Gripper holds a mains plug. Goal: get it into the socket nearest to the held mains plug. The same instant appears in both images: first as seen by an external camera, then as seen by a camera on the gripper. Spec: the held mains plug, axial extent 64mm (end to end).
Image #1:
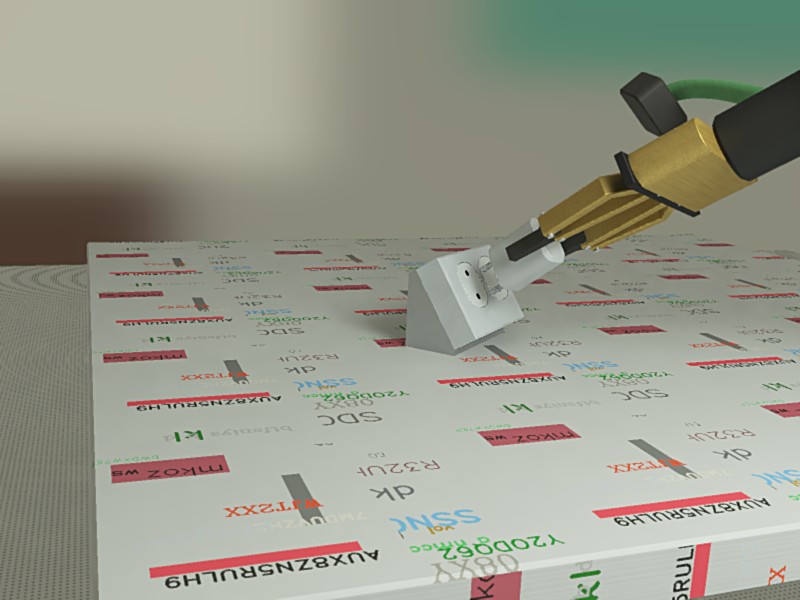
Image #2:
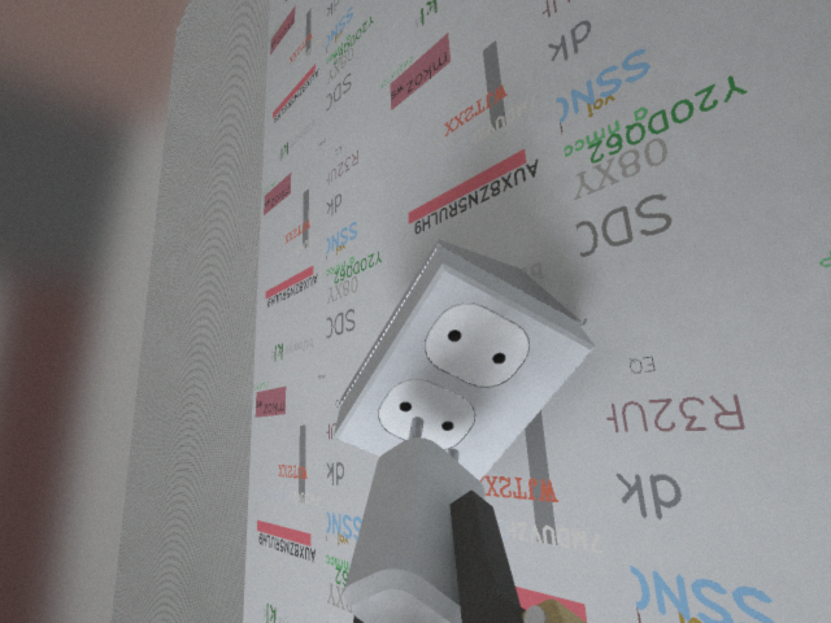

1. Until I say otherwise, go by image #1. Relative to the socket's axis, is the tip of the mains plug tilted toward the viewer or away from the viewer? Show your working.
If it were straight, the mains plug would be seen about 63° from end-on
It's seen about 57° from end-on
Its rear end leans 63 - 57 = 6° toward the viewer, so its tip points away from the viewer
Answer: Away
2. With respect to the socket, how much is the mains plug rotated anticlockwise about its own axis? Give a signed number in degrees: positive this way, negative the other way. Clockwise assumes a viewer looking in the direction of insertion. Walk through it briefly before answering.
Across its tip, its midline runs from (480, 268) to (491, 296)
Matched to the socket, that would run from (478, 268) to (494, 295)
So it's rolled about 16° clockwise
Answer: -16
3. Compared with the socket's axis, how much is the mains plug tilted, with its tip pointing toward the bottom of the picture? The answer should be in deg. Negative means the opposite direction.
6
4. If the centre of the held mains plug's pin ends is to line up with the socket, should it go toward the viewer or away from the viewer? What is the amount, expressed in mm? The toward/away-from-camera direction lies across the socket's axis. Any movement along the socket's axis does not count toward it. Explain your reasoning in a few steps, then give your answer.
Image #1: tip at (486, 282), socket at (472, 284)
Image #2: tip at (435, 436), socket at (426, 416)
Let g be the gap along the axis, d the offset away from image #1's camera, and s the offset downward in image #1
s ≈ 2.9 mm
In image #1 it looks 9.7 mm out along the axis: 0.88 g + 0.47 d = 9.7
In image #2 it looks 7.2 mm out along the axis: 0.63 g - 0.68 d + 0.38 s = 7.2
Solving: g = 10.6 mm, d = 0.8 mm
Answer: Toward, 0.8 mm
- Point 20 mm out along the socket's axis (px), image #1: (494, 273)
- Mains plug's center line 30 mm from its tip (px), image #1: (515, 262)
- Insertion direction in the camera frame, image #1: [-0.74, 0.40, 0.54]
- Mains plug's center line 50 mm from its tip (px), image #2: (419, 571)
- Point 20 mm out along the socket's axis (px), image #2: (428, 453)
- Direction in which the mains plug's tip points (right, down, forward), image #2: [0.14, -0.47, 0.87]
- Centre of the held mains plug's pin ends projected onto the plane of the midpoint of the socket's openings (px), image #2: (434, 417)
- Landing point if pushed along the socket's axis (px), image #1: (474, 287)
